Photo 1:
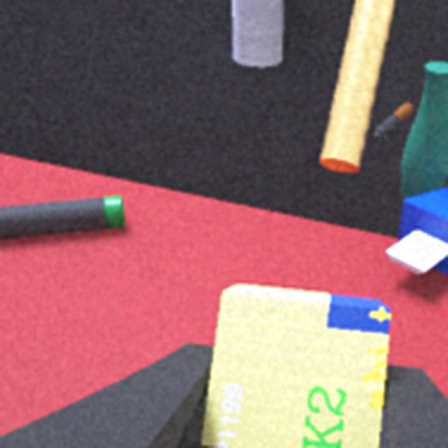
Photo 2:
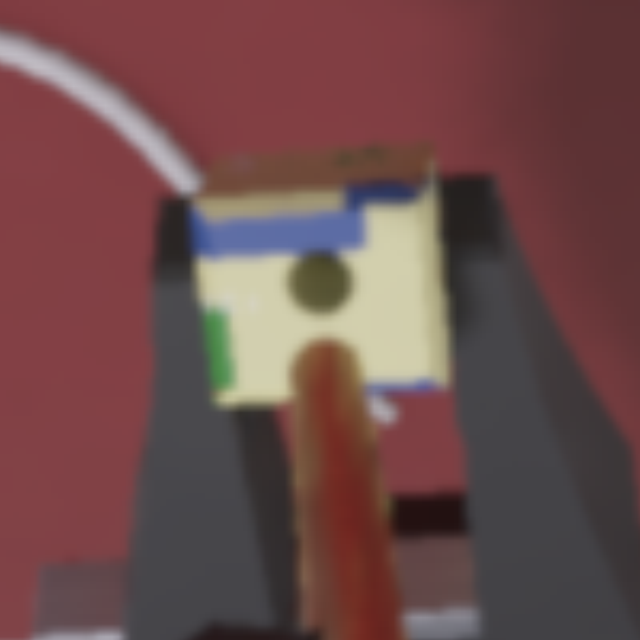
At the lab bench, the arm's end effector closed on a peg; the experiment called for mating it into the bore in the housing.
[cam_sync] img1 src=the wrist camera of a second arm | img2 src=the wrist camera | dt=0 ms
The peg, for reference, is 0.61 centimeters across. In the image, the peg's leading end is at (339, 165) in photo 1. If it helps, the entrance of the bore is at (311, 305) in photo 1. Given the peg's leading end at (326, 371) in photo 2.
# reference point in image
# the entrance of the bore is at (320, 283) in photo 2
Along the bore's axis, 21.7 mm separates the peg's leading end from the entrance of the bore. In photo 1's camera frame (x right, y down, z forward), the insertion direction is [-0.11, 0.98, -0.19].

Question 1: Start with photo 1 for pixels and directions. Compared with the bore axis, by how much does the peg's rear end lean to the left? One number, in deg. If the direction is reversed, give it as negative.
-6
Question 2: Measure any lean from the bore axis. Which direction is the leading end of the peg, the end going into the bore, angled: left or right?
left
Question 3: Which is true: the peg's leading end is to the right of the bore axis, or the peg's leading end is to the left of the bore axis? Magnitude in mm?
Right, 1.8 mm
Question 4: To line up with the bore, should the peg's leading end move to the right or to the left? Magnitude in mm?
Left, 1.8 mm
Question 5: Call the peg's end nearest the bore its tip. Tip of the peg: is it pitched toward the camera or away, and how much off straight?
Away, 5°
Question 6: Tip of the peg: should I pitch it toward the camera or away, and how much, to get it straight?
Toward, 5°
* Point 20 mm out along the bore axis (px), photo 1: (326, 177)
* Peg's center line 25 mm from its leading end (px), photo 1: (372, 13)
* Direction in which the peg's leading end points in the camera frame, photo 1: [-0.21, 0.97, -0.11]
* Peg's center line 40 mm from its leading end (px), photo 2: (355, 624)
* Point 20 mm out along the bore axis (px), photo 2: (302, 350)
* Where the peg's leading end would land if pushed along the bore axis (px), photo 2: (342, 296)
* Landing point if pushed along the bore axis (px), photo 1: (323, 304)
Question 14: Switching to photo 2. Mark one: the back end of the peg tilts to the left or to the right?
right
